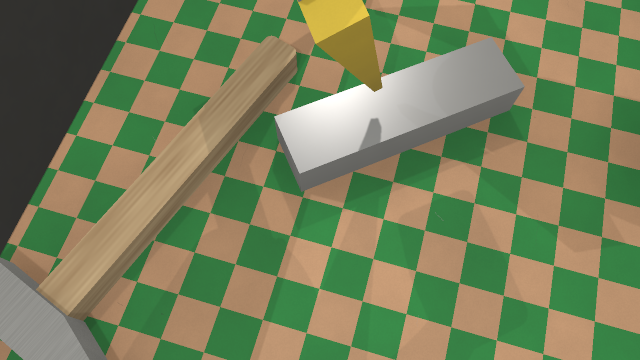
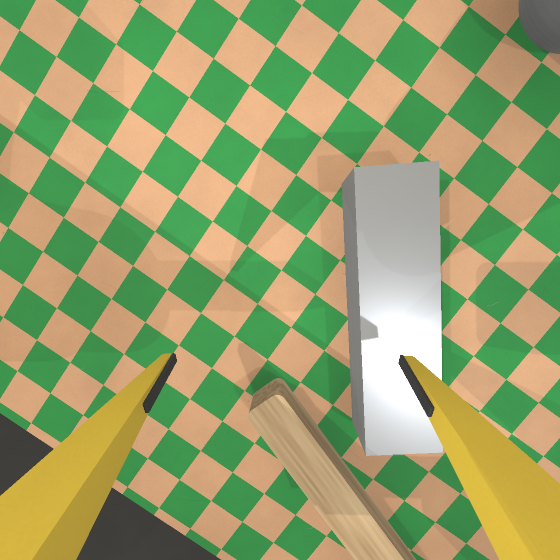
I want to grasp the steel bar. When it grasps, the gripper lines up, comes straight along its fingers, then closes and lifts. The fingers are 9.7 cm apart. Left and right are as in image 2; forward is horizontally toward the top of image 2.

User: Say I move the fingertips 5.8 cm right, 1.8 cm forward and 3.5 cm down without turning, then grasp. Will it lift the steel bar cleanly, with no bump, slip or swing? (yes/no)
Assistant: yes

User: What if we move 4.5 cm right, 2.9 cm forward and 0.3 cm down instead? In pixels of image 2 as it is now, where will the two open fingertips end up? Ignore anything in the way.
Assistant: [279, 292] and [505, 292]

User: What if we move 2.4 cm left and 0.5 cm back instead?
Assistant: [123, 367] and [342, 369]

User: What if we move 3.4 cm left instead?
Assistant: [100, 356] and [318, 357]
